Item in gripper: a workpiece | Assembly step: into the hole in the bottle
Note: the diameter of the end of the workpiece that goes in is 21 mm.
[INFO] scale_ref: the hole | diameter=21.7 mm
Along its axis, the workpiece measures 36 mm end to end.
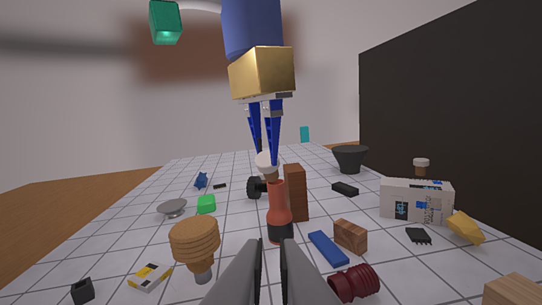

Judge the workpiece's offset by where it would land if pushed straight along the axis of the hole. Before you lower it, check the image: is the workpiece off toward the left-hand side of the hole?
Yes
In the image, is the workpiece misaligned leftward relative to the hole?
Yes
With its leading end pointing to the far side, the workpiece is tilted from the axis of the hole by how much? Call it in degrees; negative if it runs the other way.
32
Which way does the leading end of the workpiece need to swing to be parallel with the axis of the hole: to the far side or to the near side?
near side
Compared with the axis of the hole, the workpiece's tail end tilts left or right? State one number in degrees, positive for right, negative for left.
-7
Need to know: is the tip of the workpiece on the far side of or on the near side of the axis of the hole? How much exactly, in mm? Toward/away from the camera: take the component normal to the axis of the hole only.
Can't tell exactly from this view: somewhere between 23 mm to the near side and 7 mm to the near side. I'd look again from closer, or from another side.
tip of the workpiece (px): (272, 176)
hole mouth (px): (275, 181)
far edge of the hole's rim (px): (275, 179)
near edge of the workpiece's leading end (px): (273, 181)
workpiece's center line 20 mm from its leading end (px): (268, 166)
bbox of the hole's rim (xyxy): [267, 179, 283, 184]
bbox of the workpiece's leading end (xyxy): [264, 170, 279, 182]
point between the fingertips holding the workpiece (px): (267, 162)
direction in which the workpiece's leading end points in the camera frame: [0.20, 0.69, 0.70]
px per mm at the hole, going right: 0.7
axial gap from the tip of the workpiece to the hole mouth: 12 mm
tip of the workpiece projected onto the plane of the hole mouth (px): (272, 184)
